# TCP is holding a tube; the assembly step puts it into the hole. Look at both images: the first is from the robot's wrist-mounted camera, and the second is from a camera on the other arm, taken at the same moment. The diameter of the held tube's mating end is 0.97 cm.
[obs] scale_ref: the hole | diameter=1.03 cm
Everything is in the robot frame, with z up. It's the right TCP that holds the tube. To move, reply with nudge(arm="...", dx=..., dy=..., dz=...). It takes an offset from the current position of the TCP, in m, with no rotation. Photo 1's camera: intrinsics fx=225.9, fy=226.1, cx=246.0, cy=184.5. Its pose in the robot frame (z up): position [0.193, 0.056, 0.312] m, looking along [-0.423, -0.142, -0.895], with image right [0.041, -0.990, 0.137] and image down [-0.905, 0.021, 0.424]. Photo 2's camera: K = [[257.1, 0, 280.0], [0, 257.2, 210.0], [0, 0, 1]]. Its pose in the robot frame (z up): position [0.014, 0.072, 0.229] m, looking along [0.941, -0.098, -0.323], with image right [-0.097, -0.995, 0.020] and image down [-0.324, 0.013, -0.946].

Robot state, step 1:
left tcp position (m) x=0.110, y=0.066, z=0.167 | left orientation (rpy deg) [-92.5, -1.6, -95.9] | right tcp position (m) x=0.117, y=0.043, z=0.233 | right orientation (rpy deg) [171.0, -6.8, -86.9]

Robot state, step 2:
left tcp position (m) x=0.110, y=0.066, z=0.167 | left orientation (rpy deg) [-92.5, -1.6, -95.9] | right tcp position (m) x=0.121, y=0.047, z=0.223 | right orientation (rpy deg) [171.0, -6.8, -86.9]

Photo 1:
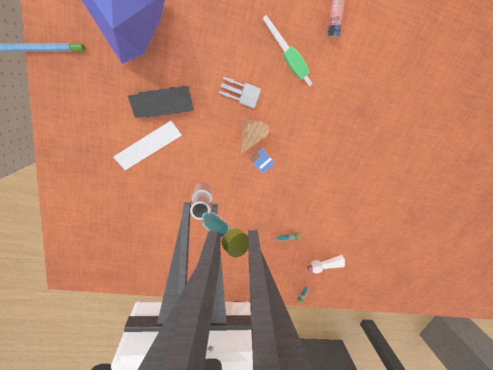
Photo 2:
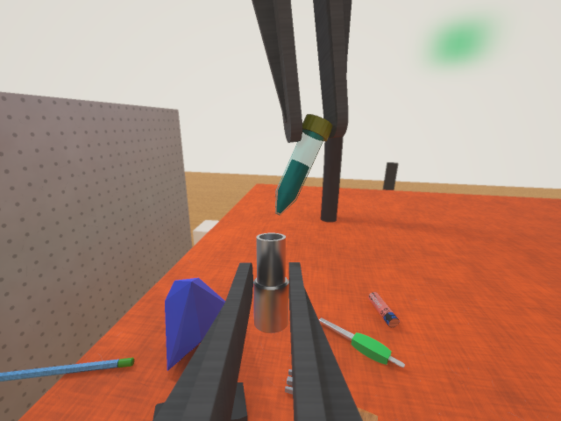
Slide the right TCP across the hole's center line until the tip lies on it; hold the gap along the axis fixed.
nudge(arm="right", dx=-0.001, dy=0.003, dz=0.000)
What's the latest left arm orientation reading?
[-92.5, -1.6, -95.9]
